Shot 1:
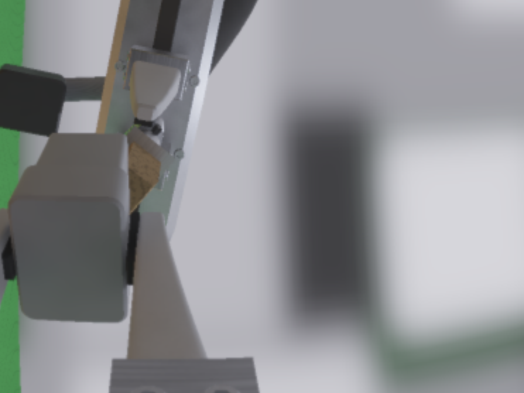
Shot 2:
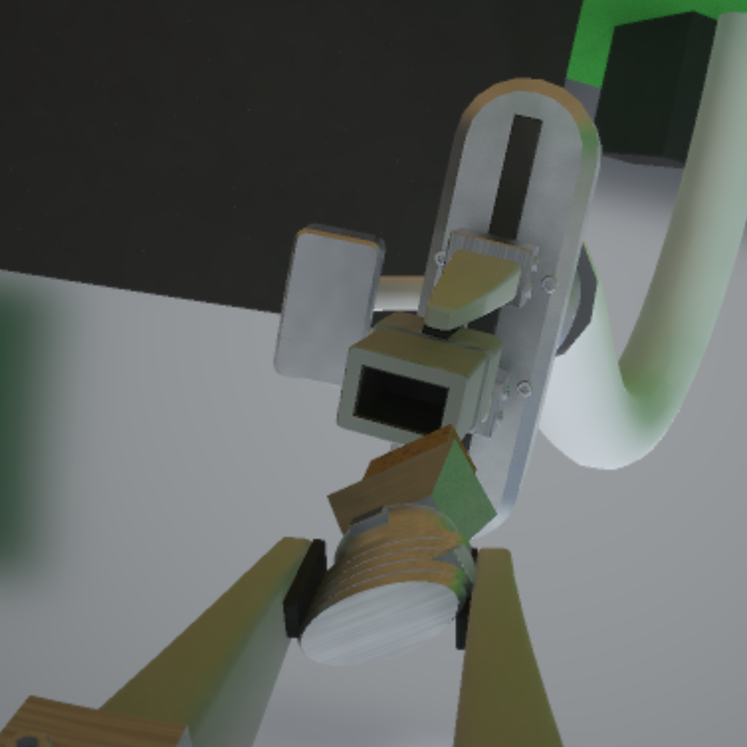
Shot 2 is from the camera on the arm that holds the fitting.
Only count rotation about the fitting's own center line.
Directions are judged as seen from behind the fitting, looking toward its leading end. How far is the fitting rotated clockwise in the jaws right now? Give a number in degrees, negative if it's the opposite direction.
-28
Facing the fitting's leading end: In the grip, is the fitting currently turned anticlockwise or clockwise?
clockwise
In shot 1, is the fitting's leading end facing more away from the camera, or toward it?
toward
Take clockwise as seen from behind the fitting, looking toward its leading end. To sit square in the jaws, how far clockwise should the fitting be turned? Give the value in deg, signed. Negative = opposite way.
28
